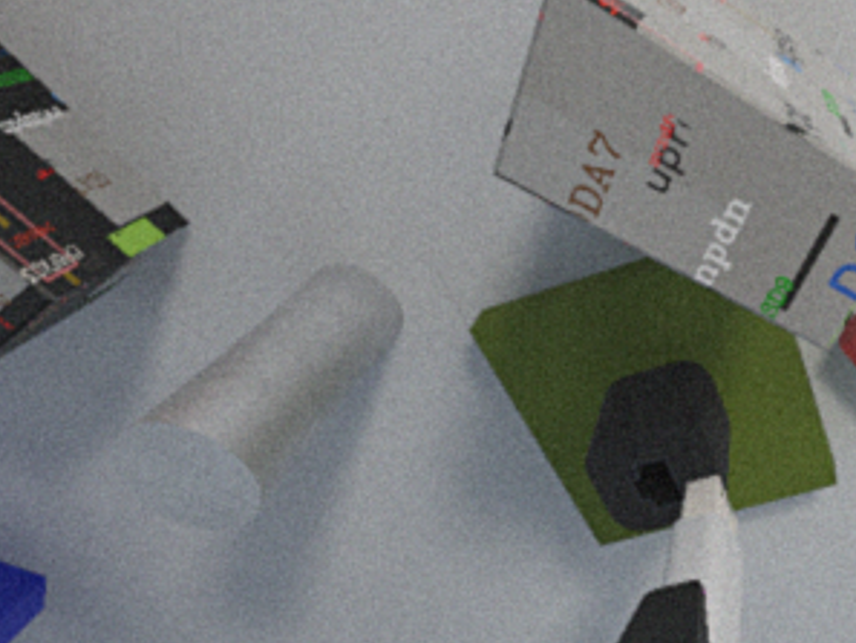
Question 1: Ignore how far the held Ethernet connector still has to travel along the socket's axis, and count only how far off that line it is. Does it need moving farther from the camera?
Yes.
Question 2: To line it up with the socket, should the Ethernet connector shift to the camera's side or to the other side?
the other side
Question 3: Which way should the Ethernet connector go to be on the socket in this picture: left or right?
left
